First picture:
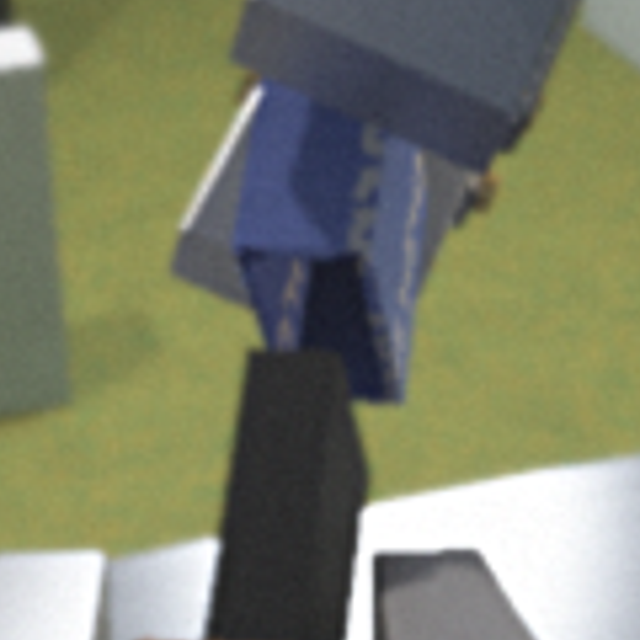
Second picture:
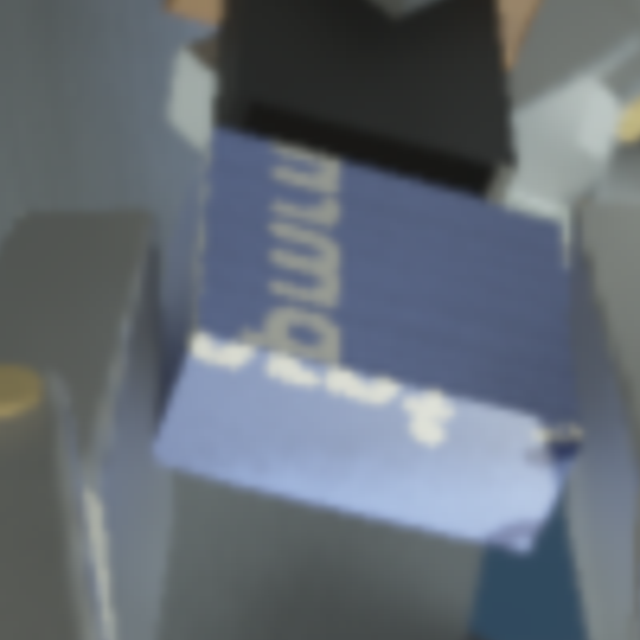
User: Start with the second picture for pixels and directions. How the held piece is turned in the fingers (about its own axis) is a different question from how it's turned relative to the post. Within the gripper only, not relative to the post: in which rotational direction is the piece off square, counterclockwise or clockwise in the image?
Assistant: Clockwise
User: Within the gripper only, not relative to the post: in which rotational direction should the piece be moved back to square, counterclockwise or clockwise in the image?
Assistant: Counterclockwise
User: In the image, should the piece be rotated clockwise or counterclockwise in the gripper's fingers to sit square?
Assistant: counterclockwise
